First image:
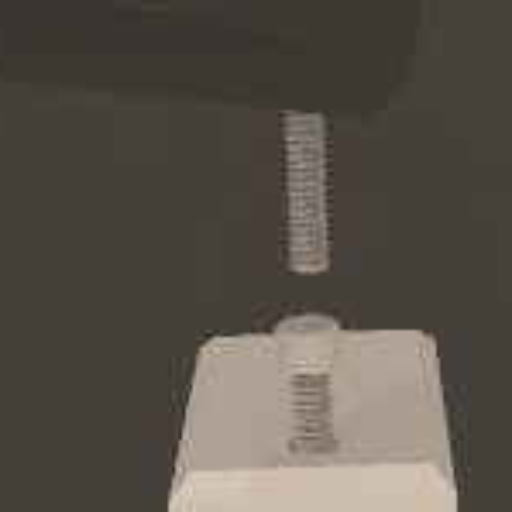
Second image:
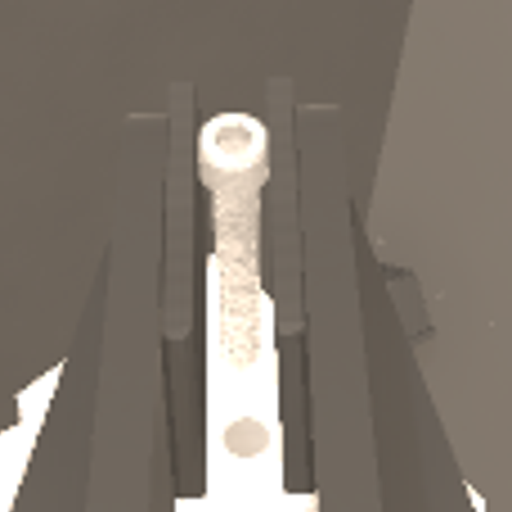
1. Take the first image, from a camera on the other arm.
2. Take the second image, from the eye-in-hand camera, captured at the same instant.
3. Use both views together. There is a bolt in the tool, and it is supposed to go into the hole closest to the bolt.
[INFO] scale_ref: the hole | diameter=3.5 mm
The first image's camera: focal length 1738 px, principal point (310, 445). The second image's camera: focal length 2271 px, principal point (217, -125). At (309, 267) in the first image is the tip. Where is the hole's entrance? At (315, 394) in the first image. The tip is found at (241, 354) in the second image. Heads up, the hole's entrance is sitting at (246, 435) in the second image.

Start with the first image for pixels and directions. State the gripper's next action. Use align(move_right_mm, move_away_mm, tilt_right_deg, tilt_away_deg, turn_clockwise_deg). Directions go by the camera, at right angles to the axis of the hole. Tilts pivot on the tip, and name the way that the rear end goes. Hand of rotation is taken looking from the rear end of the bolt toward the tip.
align(0.0, 0.1, -1, 1, 0)

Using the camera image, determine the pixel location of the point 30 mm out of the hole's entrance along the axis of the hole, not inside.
(296, 5)

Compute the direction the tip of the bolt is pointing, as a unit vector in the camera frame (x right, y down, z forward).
[0.03, 0.91, 0.42]

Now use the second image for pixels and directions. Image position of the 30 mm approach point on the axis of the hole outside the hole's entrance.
(226, 181)

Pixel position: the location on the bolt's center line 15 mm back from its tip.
(236, 224)

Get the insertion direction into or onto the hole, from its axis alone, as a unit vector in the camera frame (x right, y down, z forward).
[0.05, 0.72, 0.69]

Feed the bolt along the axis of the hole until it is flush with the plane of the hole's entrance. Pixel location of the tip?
(247, 435)

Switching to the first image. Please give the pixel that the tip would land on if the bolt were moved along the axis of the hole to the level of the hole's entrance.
(315, 394)
